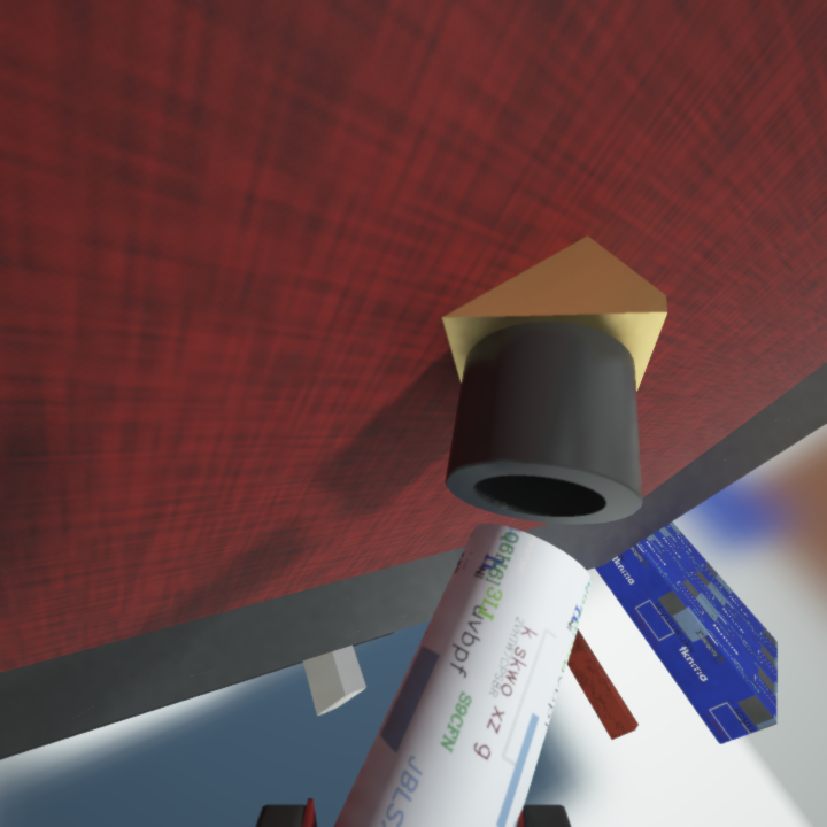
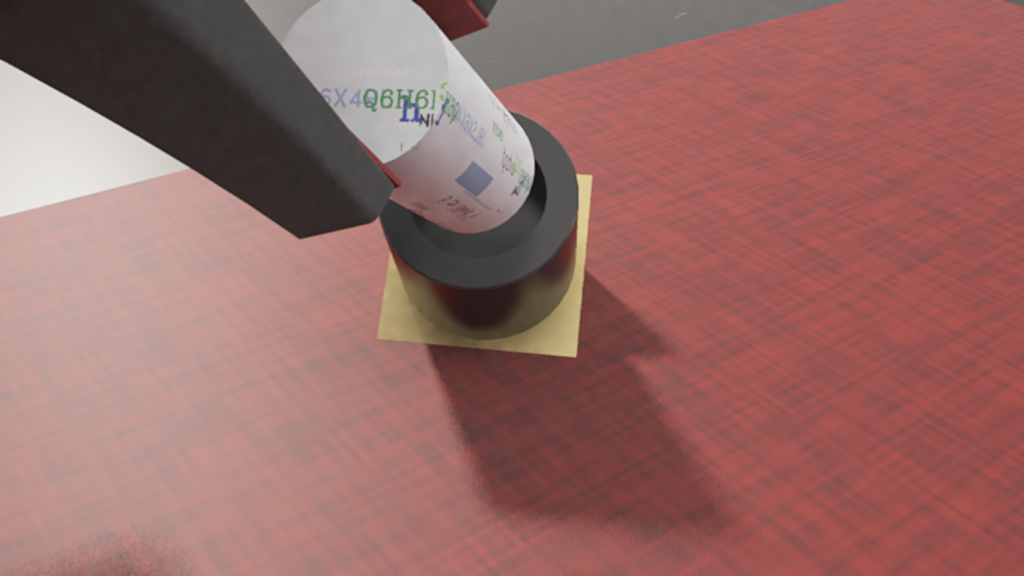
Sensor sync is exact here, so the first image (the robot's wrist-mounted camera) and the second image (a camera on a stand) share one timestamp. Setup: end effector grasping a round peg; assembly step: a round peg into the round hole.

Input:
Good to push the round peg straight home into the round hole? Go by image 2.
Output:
No. Tilt the round peg's rear end 12° right and 14° to the far side, pivoting on its leading end. Then push it straight in.

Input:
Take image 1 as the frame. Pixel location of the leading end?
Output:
[528, 556]

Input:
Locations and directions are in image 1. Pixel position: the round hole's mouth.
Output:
[536, 498]

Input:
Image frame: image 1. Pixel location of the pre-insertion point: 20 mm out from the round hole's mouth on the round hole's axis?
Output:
[530, 597]

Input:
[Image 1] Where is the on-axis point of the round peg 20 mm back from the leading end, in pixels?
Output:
[489, 657]

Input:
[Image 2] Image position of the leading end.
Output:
[470, 168]

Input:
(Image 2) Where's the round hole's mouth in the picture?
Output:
[477, 194]

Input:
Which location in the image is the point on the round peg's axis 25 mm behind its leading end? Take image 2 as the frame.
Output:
[433, 138]

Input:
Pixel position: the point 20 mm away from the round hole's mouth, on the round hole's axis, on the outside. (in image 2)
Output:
[470, 145]

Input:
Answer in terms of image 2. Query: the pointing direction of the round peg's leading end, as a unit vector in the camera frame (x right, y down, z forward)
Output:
[0.20, 0.08, 0.98]

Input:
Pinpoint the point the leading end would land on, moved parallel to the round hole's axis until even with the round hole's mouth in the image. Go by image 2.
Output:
[475, 197]

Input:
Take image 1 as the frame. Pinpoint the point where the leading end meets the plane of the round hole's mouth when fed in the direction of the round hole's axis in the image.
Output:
[532, 497]

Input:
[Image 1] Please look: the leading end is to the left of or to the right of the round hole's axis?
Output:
Left

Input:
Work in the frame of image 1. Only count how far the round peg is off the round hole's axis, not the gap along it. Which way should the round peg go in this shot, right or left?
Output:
It should go right.
